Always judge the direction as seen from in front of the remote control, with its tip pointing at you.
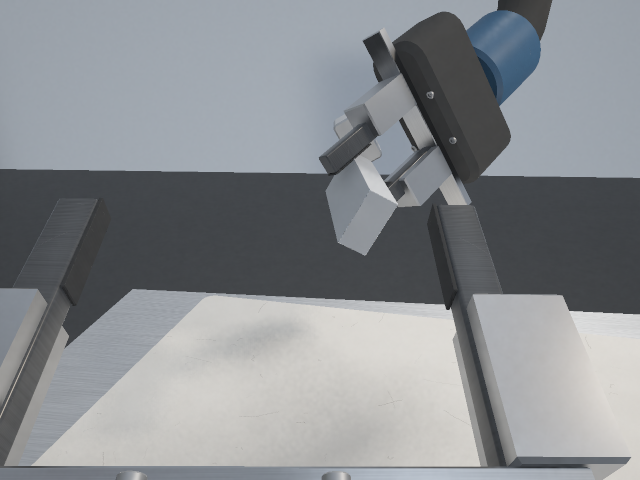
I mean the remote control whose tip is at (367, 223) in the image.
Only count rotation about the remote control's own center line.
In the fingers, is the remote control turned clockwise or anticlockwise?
Anticlockwise

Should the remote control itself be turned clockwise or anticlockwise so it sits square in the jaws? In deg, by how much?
30° clockwise
